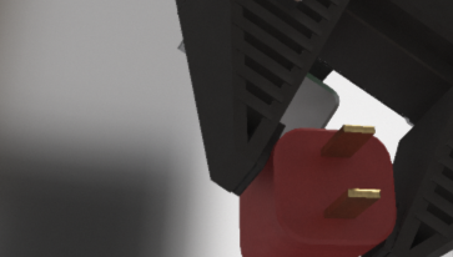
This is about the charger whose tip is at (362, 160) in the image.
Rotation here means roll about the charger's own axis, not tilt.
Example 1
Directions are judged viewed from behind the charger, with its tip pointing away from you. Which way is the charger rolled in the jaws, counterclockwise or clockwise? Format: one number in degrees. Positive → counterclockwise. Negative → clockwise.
-31
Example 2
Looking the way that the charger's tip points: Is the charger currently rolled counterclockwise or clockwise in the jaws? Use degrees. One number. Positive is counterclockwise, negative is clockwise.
-31
